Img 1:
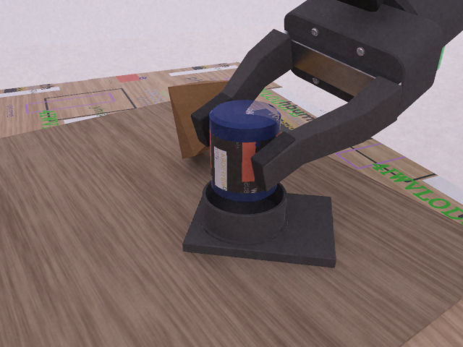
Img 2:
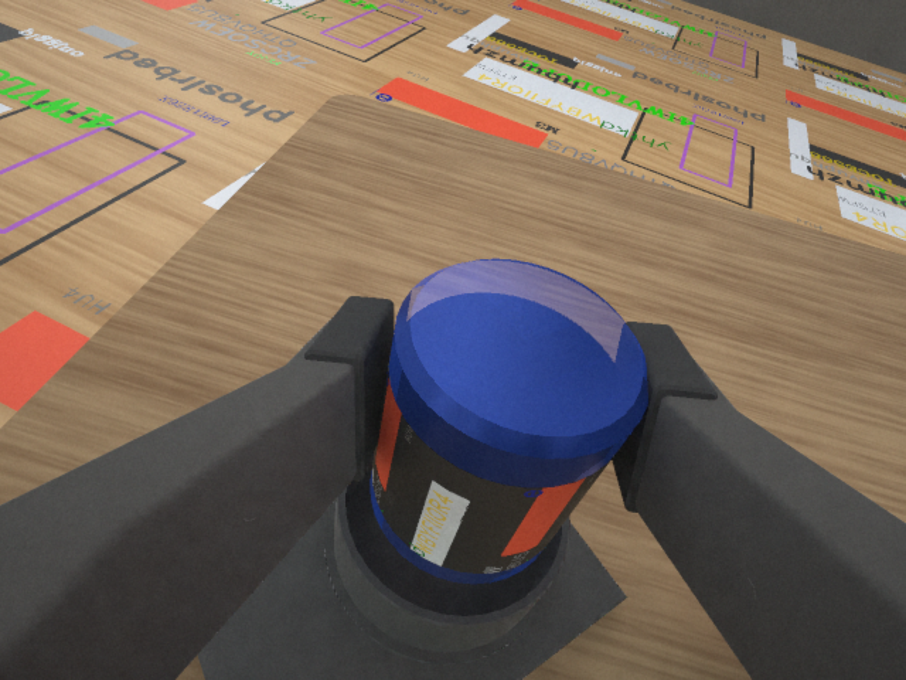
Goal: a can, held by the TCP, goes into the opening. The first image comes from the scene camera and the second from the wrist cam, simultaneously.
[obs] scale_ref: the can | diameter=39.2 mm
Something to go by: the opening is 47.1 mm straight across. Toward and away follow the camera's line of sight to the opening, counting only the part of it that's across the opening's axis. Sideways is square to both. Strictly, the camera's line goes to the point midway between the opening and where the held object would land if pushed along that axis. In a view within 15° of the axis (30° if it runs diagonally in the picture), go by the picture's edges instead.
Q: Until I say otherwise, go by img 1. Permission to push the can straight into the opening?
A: Yes. It's lined up and straight, so guide it straight in.
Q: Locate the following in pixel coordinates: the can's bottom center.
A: (244, 186)
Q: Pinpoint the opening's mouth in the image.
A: (244, 191)
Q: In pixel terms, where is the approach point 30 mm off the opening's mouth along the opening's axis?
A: (245, 147)
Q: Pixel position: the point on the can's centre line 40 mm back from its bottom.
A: (244, 124)
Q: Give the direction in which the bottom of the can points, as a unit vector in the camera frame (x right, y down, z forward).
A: [0.00, 0.87, 0.50]
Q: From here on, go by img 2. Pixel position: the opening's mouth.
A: (456, 498)
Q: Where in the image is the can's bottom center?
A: (463, 491)
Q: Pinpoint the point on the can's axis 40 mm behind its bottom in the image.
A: (514, 369)
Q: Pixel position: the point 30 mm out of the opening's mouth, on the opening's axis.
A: (489, 418)
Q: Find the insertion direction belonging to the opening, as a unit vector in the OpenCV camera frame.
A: [-0.19, 0.67, 0.72]
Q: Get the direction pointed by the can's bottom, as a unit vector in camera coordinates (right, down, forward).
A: [-0.19, 0.68, 0.71]
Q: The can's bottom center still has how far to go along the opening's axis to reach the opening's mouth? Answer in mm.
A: 4 mm
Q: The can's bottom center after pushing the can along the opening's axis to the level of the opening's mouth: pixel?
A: (459, 499)
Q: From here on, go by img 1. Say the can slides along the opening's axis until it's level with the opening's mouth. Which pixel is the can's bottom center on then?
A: (243, 191)
